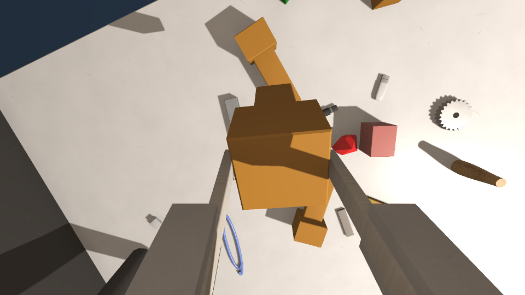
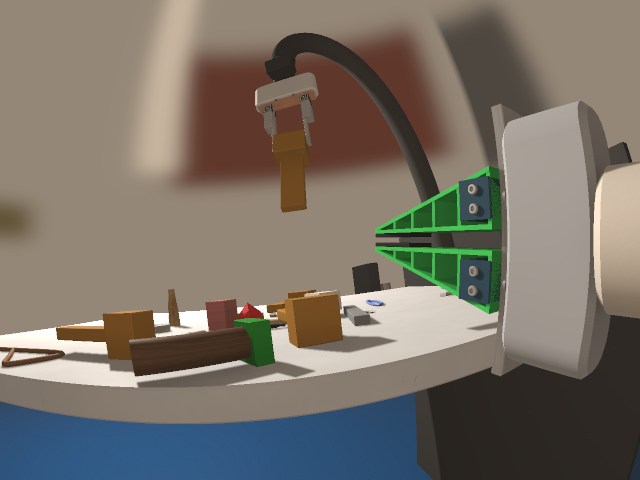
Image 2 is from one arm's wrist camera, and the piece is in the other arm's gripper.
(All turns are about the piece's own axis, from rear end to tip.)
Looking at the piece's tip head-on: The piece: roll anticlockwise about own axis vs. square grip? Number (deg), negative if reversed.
-7
